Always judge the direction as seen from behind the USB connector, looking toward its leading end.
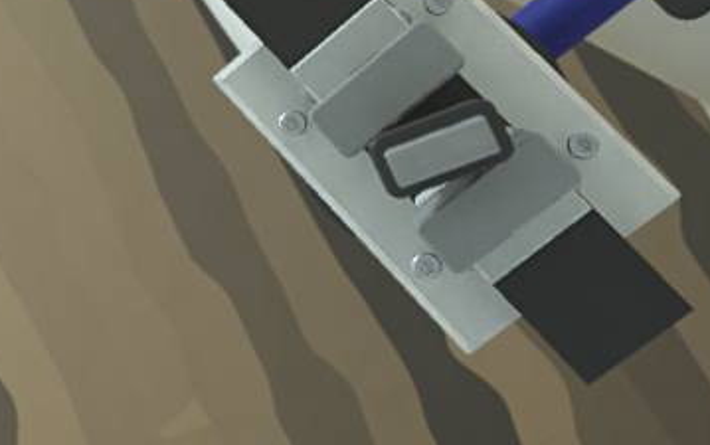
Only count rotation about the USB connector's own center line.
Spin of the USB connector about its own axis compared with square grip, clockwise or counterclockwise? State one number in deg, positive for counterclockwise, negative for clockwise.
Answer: 19
